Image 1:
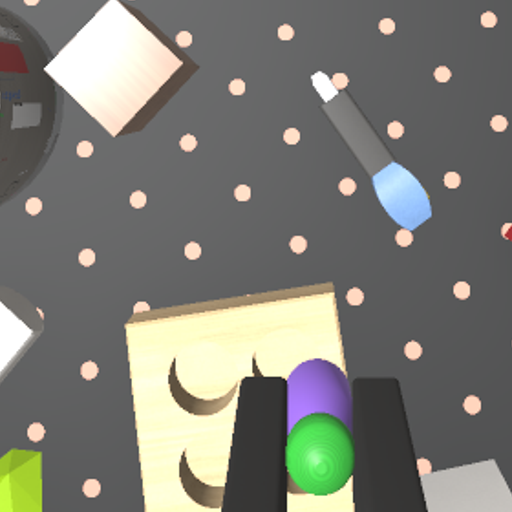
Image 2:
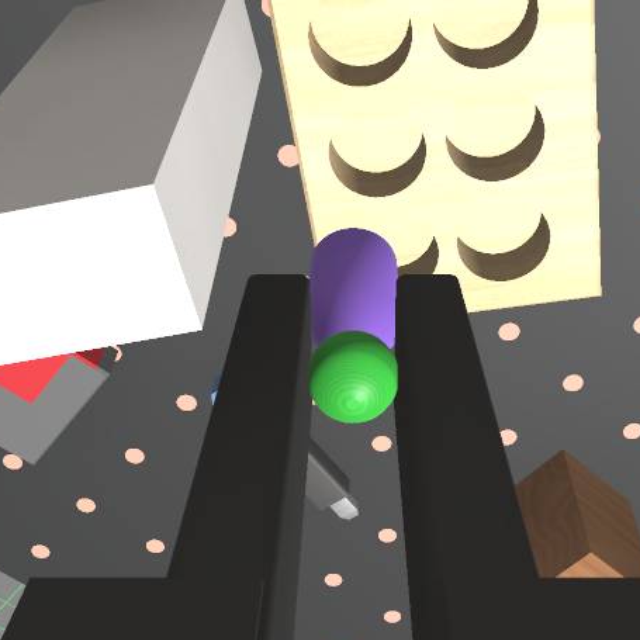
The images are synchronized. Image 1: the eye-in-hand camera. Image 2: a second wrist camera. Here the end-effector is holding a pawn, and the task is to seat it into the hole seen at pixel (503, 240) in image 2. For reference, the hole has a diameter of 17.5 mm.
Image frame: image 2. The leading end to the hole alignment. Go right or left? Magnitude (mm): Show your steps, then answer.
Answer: Leading end at (353, 265), hole at (503, 240)
Gap along the axis ≈ 9.8 mm
Pushed straight in, it lands at (353, 240)
Its miss has a component of 148.9 px left
Scale that way ≈ 5.35 px/mm
Offset = 148.9 / 5.35 = 27.8 mm
=> right, 27.8 mm
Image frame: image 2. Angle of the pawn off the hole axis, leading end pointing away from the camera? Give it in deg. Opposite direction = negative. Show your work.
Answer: If it were straight, the pawn would be seen about 29° from end-on
It's seen about 29° from end-on
Its tail end leans 29 - 29 = 0°
=> 0
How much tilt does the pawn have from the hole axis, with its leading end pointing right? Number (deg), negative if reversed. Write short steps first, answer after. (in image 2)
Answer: Leading end at (353, 265)
30 mm back along its center line: (353, 360)
If it were straight, that would be at (353, 358)
The difference has a component of 0.7 px left
At about 6.41 px/mm, that's 0.7 / 6.41 = 0.1 mm
Its tail end leans asin(0.1 / 30) = 0° that way
=> 0
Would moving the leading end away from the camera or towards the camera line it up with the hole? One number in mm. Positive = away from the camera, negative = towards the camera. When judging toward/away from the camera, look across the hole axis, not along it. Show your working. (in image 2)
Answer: Image 2: leading end at (353, 265), hole at (503, 240)
Image 1: leading end at (317, 393), hole at (203, 378)
Let g be the gap along the axis, d the offset away from image 2's camera, and s the offset to the right in image 2
s ≈ -27.8 mm
In image 2 it looks -2.9 mm out along the axis: 0.48 g + 0.87 d + 0.13 s = -2.9
In image 1 it looks -5.8 mm out along the axis: 0.32 g - 0.83 d + 0.45 s = -5.8
Solving: g = 9.5 mm, d = -4.4 mm
=> 4.4
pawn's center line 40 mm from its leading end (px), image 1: (321, 465)
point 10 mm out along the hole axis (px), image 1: (198, 392)
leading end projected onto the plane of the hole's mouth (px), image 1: (316, 379)
